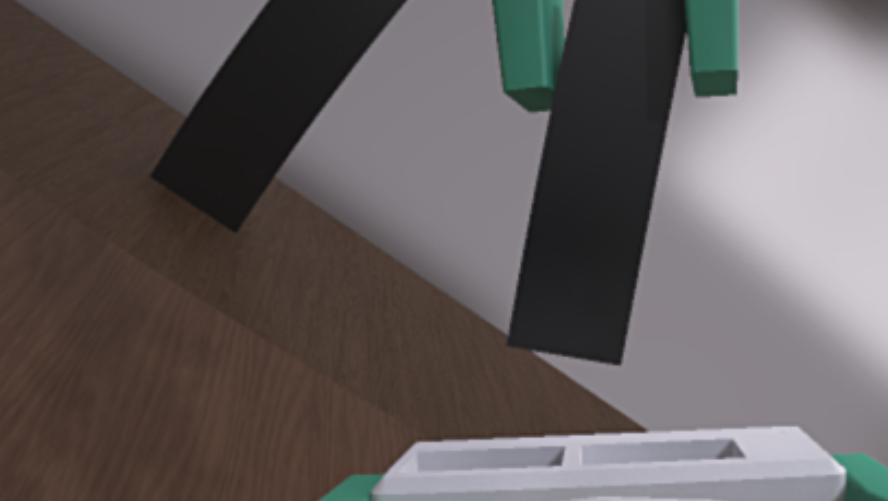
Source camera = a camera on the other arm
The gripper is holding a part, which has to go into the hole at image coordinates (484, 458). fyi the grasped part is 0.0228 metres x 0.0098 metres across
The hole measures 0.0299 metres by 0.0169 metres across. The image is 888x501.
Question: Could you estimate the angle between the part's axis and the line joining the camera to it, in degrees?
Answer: 83.8
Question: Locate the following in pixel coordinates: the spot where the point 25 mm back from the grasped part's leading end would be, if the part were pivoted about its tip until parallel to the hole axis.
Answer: (558, 228)
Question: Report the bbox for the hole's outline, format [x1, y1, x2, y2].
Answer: [397, 445, 565, 472]
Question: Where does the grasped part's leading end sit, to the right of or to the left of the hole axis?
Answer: Right
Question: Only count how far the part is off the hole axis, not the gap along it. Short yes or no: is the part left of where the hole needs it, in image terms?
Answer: No
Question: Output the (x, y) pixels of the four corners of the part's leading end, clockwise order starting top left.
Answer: (508, 341), (616, 360), (621, 366), (506, 346)
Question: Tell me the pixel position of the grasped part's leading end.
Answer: (563, 353)
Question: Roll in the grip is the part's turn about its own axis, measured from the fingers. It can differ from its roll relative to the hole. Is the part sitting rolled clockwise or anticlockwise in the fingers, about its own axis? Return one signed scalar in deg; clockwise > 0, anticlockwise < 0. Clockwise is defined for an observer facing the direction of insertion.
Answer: -12.5
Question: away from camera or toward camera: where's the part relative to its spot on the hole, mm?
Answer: away from camera, 14.0 mm
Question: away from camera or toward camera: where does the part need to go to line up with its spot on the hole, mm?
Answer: toward camera, 14.0 mm
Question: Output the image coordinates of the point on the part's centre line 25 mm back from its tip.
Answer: (586, 230)
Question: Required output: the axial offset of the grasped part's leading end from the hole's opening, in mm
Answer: 17.3
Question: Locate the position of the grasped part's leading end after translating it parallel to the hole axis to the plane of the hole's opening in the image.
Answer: (567, 438)
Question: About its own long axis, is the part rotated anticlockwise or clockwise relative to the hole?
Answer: Anticlockwise
